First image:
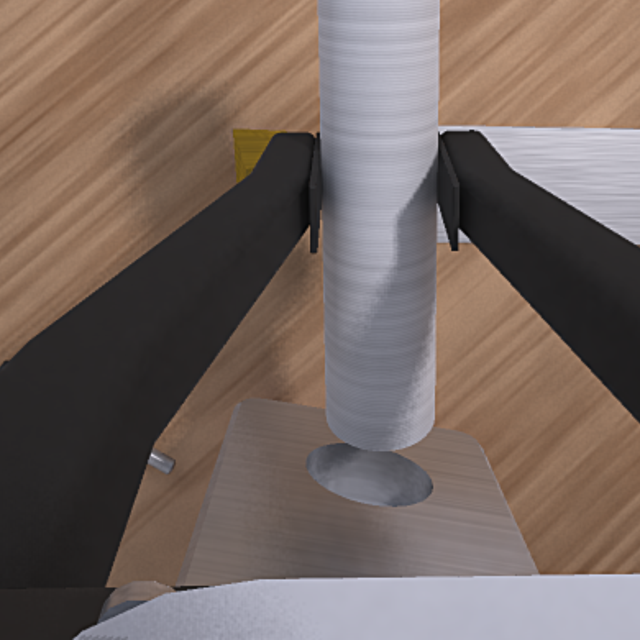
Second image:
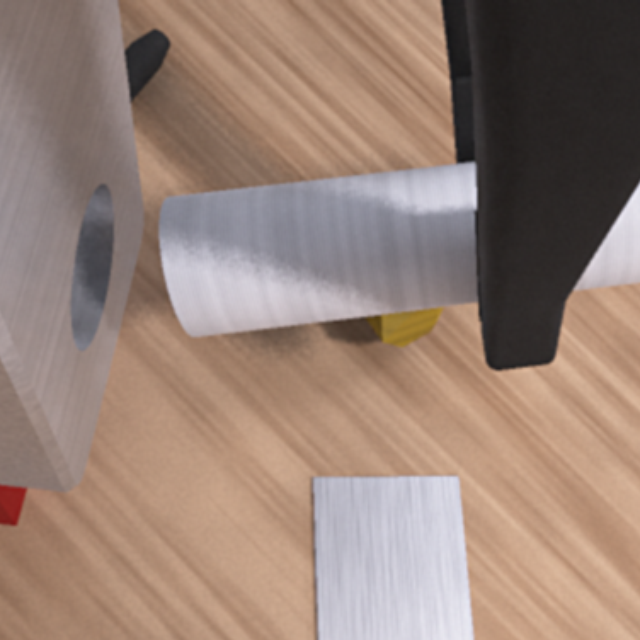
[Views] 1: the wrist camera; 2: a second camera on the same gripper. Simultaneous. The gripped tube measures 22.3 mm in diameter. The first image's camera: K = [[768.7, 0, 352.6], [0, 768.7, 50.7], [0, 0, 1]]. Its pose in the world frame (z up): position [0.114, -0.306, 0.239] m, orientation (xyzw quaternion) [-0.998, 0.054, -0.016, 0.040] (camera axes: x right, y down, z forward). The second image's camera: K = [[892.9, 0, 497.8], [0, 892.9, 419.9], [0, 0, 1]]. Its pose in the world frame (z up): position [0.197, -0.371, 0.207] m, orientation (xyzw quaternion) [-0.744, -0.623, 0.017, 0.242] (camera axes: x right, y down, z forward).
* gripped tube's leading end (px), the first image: [380, 412]
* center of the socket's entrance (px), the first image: [369, 472]
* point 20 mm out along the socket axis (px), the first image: [384, 375]
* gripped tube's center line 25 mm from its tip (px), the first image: [379, 300]
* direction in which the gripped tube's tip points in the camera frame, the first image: [0.01, 0.98, 0.20]
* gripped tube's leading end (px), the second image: [183, 267]
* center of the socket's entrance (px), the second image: [94, 268]
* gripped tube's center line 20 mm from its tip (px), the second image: [308, 253]
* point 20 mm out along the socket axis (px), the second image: [222, 291]
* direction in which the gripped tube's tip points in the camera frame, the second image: [-0.99, 0.13, -0.05]
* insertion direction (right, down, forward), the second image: [-0.96, -0.15, -0.24]
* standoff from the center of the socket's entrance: 13.9 mm
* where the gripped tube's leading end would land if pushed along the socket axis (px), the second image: [90, 251]
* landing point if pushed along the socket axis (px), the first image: [369, 482]

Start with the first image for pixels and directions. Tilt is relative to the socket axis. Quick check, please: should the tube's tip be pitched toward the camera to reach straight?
Yes

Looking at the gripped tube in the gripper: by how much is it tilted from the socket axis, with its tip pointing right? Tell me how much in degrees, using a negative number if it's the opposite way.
8.3

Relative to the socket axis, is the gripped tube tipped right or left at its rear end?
left

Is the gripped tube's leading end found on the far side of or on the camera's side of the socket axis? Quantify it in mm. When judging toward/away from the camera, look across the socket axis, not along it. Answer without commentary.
4.7 mm to the camera's side

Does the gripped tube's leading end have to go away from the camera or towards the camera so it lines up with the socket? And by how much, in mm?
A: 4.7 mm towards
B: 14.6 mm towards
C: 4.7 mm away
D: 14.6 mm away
C

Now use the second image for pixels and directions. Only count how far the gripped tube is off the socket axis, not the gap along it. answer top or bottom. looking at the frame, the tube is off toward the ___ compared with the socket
top
